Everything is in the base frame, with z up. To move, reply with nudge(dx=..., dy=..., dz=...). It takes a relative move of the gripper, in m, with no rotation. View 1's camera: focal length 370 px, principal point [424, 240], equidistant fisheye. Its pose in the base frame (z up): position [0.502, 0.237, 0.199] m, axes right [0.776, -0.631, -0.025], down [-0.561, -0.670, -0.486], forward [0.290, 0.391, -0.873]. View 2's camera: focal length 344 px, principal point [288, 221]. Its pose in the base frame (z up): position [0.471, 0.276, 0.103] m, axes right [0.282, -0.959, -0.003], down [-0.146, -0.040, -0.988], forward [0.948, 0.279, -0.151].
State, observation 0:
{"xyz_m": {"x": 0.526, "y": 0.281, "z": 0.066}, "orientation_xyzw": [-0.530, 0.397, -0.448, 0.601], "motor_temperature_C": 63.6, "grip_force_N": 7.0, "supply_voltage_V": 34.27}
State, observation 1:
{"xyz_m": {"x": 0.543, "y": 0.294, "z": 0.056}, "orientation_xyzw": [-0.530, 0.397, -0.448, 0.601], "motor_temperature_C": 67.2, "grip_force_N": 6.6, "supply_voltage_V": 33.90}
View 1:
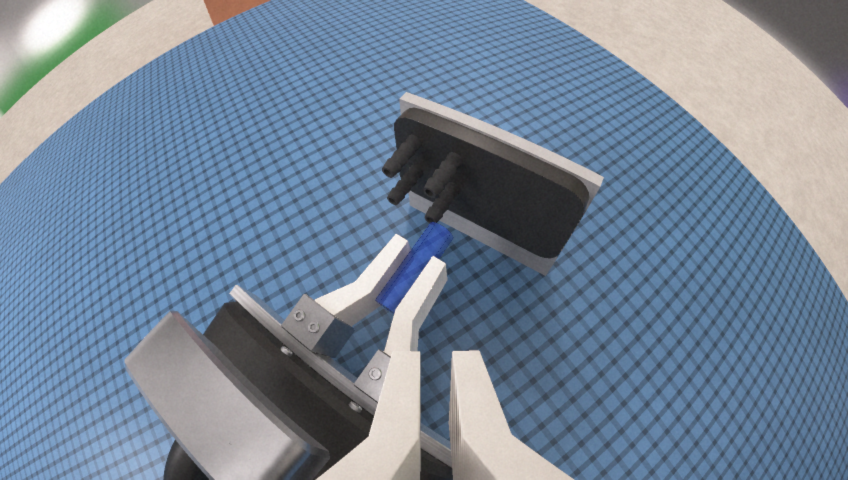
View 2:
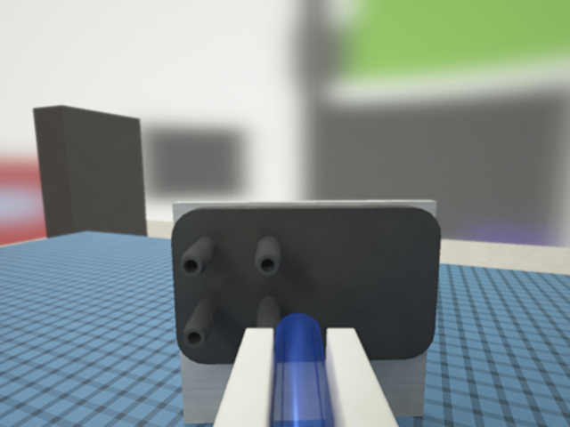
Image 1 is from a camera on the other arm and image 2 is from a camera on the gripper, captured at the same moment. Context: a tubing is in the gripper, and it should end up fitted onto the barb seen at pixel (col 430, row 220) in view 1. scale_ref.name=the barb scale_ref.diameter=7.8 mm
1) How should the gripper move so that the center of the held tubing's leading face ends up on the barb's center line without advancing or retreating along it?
nudge(dx=-0.003, dy=0.008, dz=-0.003)
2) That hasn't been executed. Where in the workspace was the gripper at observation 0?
{"x": 0.526, "y": 0.281, "z": 0.066}
